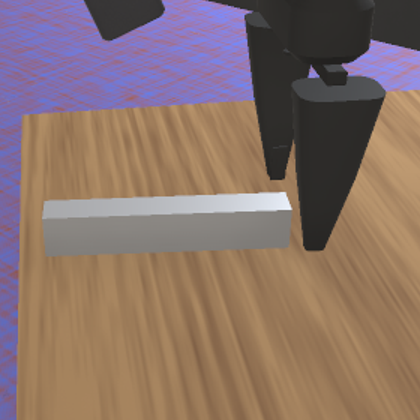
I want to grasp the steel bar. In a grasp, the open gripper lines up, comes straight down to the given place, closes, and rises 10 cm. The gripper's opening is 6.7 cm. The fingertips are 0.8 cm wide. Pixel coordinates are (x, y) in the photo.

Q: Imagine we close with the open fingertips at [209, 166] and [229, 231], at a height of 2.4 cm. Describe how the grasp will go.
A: The fingers miss it, and close on air.
